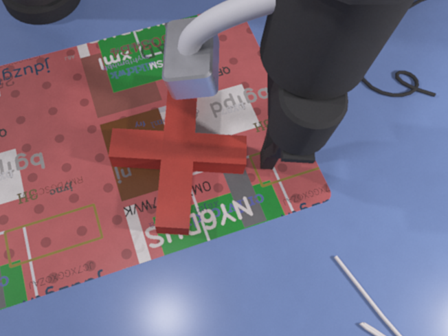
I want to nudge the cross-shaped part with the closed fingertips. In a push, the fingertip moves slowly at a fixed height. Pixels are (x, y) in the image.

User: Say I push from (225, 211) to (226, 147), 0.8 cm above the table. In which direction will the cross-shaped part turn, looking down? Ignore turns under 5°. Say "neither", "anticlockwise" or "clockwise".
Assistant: anticlockwise
